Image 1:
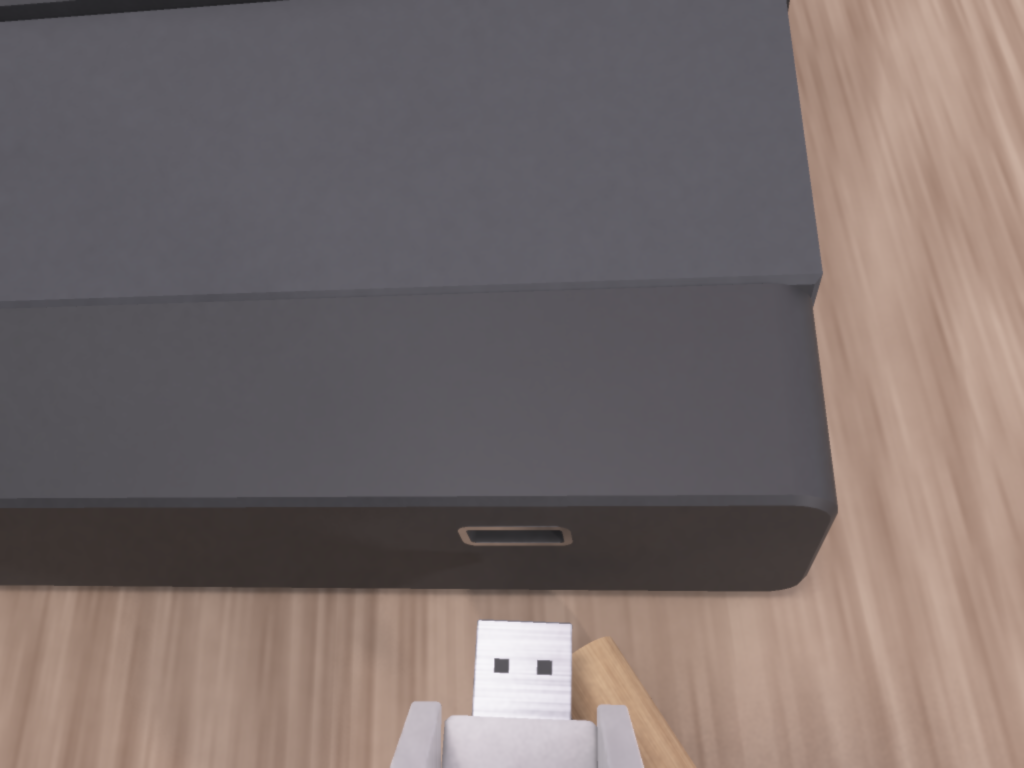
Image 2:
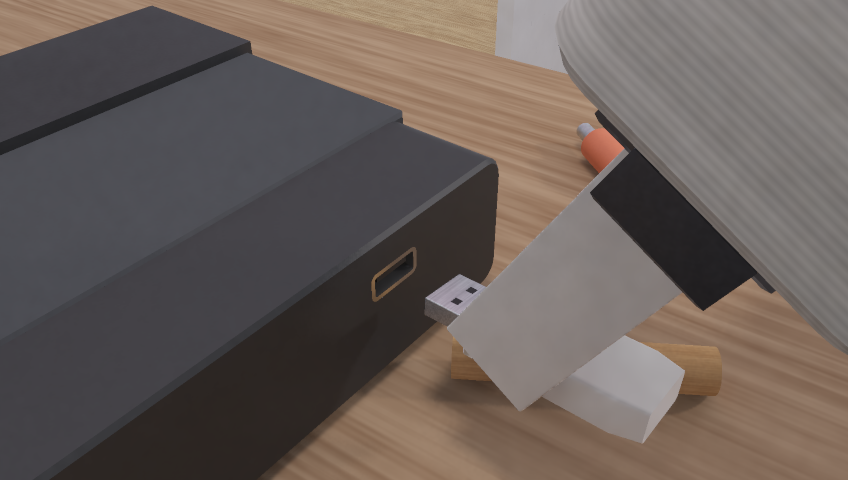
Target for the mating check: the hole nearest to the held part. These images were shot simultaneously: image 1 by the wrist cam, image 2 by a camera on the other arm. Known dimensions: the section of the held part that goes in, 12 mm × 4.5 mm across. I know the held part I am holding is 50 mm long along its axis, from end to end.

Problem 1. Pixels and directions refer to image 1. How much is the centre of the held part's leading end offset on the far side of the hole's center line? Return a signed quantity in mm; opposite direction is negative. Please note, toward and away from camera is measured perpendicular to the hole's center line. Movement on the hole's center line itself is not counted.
0.3
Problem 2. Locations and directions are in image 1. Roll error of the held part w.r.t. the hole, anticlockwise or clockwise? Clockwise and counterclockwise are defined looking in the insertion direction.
Clockwise
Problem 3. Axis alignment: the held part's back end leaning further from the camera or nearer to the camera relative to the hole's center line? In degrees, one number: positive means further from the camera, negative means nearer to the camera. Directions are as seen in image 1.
0
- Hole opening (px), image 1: [515, 536]
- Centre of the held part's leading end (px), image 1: [524, 624]
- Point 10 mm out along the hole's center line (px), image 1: [512, 610]
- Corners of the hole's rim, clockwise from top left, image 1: [465, 529], [561, 529], [564, 542], [471, 542]
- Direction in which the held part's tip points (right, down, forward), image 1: [0.04, -0.88, 0.48]
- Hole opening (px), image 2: [394, 273]
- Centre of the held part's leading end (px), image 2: [441, 293]
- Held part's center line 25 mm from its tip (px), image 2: [543, 345]
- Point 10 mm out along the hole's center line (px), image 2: [430, 292]
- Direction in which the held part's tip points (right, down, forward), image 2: [-0.78, -0.37, 0.50]
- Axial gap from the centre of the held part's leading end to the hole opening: 11.7 mm
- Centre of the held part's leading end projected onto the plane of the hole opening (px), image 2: [399, 271]
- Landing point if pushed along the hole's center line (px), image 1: [528, 537]
